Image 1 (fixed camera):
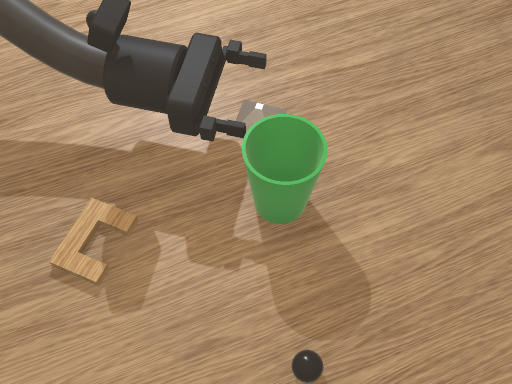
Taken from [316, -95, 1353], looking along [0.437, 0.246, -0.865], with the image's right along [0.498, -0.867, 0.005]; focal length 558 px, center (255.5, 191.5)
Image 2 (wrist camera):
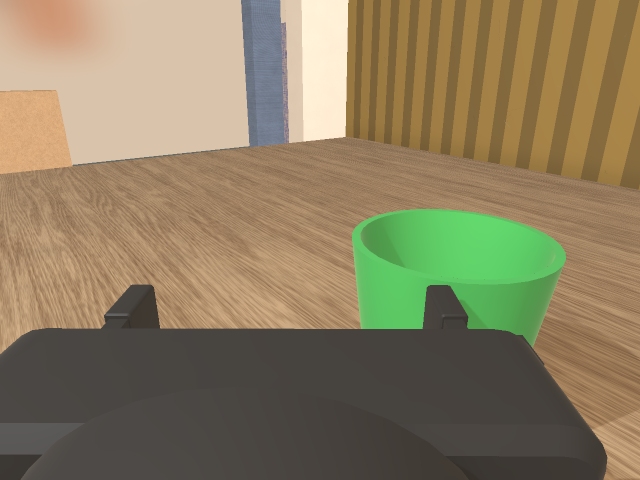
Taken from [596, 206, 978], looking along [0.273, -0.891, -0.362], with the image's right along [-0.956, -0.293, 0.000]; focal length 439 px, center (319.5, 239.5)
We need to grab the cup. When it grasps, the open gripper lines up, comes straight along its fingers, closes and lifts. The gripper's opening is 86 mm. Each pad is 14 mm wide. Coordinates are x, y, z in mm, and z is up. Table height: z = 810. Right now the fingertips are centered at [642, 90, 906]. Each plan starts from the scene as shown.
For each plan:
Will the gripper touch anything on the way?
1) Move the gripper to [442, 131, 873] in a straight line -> No
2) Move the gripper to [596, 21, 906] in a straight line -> Yes
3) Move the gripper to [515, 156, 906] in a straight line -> No
